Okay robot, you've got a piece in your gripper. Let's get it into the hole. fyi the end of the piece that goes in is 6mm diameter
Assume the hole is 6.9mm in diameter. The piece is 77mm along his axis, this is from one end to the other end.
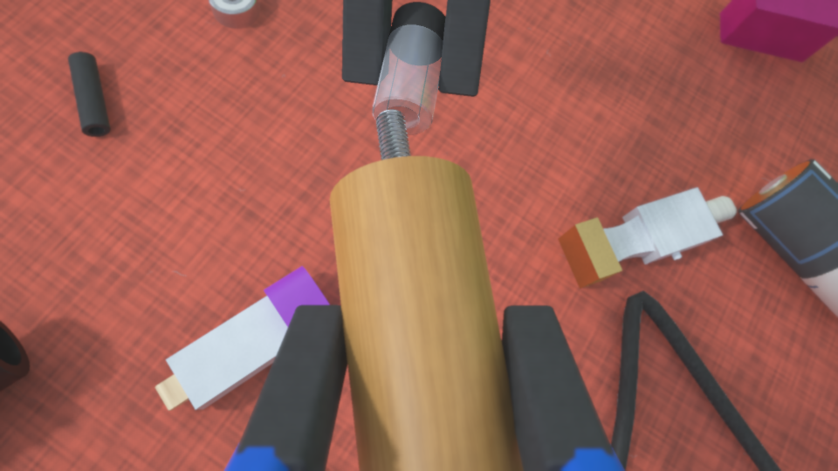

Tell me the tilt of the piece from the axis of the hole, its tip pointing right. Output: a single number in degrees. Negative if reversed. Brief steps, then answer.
Tip at (390, 118)
50 mm back along its center line: (426, 365)
If it were straight, that would be at (337, 365)
The difference has a component of 86.4 px right
At about 6.1 px/mm, that's 86.4 / 6.1 = 14.2 mm
Its rear end leans asin(14.2 / 50) = 16° that way, so its tip points left
Answer: -16
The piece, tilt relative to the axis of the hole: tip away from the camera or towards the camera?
away
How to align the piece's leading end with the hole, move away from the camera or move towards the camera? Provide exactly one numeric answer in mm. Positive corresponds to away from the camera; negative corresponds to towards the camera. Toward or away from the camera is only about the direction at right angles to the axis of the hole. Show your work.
Tip at (390, 118), hole at (401, 117)
Gap along the axis ≈ 1.2 mm
Pushed straight in, it lands at (391, 113)
Its miss has a component of 2.1 px towards the camera
Scale that way ≈ 2.95 px/mm
Offset = 2.1 / 2.95 = 0.7 mm
Answer: 0.7
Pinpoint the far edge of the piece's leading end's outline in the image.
(388, 126)
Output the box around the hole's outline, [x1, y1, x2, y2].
[385, 107, 418, 128]
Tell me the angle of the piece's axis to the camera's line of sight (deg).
53
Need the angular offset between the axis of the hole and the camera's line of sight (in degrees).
54
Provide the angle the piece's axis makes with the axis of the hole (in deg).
17
